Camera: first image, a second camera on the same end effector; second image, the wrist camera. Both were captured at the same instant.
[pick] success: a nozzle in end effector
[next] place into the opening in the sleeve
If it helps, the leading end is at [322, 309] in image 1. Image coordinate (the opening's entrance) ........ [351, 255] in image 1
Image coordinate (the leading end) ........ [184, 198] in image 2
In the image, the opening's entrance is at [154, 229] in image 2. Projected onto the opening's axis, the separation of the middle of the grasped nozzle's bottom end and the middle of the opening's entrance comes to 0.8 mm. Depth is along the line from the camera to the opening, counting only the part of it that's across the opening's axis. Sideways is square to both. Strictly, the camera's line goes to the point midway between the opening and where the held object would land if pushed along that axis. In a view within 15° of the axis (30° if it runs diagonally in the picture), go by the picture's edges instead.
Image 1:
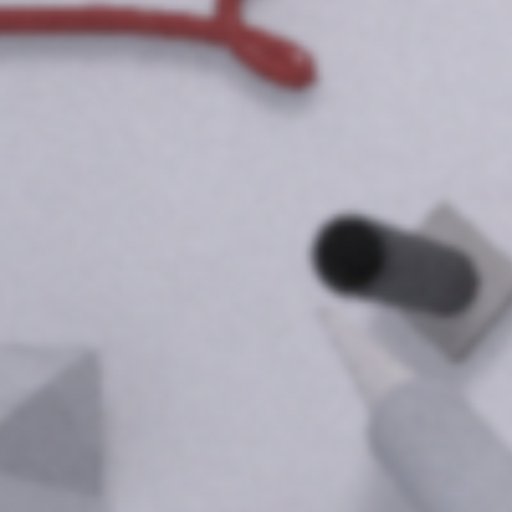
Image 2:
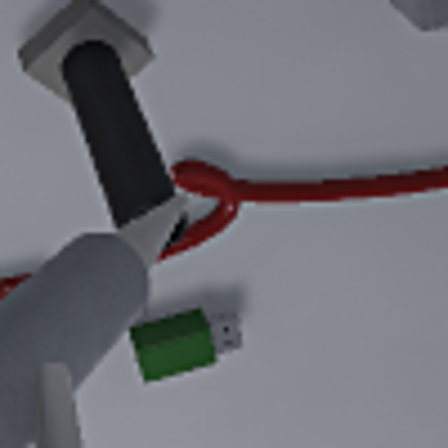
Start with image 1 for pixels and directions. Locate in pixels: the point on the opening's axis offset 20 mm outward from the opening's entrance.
[305, 243]
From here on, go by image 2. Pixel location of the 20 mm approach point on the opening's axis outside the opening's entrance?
[184, 308]
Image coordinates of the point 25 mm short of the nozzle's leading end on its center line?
[145, 236]
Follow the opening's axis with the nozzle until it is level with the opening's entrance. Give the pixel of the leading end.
[183, 195]
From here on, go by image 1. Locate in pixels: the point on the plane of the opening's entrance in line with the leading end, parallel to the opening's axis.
[324, 309]
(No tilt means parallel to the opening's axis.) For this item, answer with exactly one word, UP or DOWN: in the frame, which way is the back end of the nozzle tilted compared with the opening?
DOWN
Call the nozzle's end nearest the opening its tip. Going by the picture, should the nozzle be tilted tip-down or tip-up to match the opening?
tip-down
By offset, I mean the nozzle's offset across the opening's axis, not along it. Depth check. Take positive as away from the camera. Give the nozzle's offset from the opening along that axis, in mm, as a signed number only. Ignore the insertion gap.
+2.9
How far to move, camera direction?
2.9 mm toward the camera.
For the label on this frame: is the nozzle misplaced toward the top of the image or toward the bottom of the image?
Bottom
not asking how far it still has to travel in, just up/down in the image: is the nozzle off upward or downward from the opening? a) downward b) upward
a
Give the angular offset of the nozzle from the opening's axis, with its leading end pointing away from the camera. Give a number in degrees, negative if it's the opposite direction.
+40.1
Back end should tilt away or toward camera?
away
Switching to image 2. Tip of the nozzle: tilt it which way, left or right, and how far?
21.1° to the left
